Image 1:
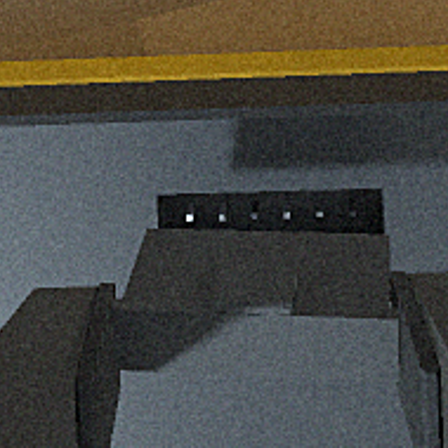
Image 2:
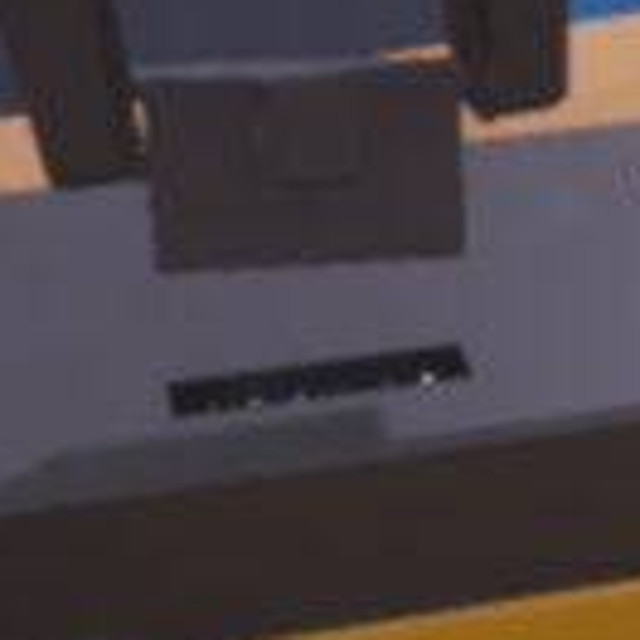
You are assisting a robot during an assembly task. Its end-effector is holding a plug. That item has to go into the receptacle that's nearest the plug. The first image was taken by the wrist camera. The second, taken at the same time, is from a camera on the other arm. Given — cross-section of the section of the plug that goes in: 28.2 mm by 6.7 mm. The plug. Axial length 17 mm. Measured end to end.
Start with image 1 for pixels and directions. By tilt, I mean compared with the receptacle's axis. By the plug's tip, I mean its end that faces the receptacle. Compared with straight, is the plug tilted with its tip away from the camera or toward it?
It's tilted with its tip toward the camera.
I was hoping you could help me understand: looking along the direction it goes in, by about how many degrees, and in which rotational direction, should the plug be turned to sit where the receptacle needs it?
1.6° counterclockwise
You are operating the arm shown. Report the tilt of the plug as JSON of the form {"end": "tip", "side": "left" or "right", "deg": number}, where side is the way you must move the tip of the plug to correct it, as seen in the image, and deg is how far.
{"end": "tip", "side": "left", "deg": 2.1}
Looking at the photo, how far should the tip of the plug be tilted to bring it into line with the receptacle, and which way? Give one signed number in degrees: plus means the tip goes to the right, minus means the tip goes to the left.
-2.1°
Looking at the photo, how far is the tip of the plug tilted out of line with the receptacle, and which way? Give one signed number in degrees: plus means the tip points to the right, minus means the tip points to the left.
2.1°
